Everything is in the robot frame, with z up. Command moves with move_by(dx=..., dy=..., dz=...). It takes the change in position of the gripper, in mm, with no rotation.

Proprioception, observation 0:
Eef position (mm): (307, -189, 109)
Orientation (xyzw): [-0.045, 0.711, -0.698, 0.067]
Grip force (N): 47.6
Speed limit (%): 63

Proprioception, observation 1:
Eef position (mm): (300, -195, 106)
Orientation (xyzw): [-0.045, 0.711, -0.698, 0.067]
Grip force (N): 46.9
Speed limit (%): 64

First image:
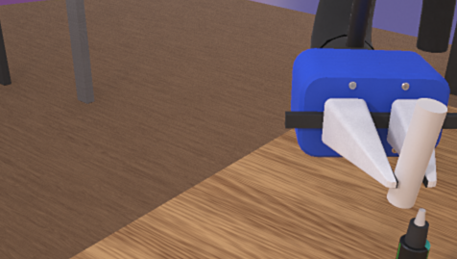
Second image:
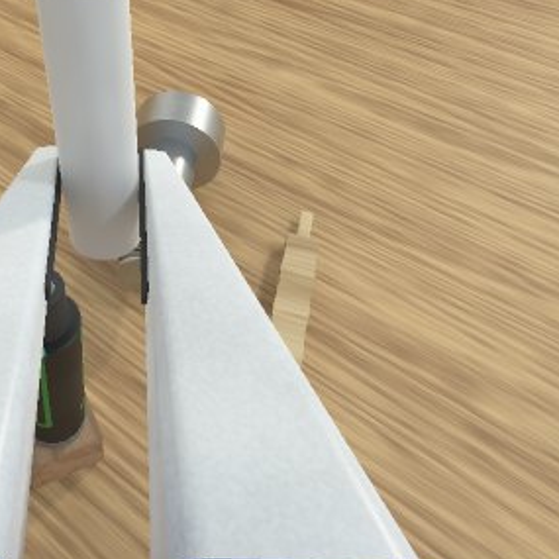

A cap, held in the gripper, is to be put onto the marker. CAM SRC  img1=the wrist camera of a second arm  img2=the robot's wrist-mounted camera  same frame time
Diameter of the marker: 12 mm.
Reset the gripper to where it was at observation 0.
move_by(dx=7, dy=6, dz=3)
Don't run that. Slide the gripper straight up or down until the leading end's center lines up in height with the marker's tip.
move_by(dx=0, dy=0, dz=-8)
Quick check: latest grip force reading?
46.9 N
